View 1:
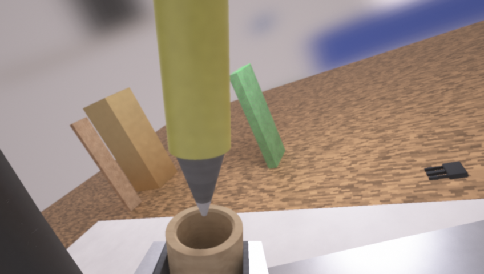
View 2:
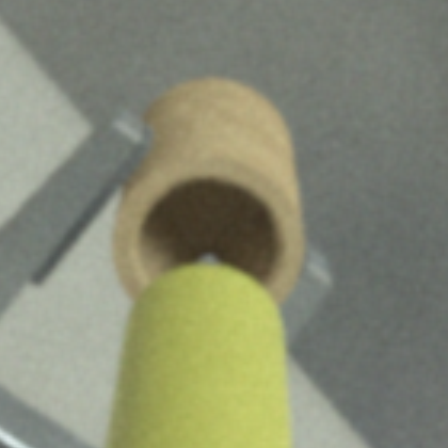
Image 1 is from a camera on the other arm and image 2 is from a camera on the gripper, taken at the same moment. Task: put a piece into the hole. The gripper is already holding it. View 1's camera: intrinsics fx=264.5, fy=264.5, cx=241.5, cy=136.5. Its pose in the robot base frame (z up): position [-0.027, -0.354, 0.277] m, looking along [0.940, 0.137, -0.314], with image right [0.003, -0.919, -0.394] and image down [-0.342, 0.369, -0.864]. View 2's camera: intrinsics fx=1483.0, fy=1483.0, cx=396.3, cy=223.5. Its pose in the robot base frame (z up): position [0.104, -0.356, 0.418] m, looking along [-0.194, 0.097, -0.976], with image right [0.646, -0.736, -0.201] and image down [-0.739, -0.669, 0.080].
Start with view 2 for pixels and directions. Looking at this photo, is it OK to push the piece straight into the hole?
Yes. It's lined up and straight, so guide it straight in.
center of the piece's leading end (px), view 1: (204, 214)
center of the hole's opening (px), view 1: (204, 226)
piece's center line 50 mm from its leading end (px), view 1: (194, 55)
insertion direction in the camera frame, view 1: [0.00, 0.94, 0.34]
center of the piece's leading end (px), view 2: (207, 263)
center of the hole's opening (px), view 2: (208, 247)
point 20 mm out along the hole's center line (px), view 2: (206, 305)
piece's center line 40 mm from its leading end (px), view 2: (201, 399)
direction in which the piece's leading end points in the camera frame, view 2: [-0.10, -0.34, 0.94]
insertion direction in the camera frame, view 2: [-0.10, -0.34, 0.94]
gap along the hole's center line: 5.1 mm
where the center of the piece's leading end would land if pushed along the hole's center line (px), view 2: (207, 249)
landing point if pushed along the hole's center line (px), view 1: (205, 227)
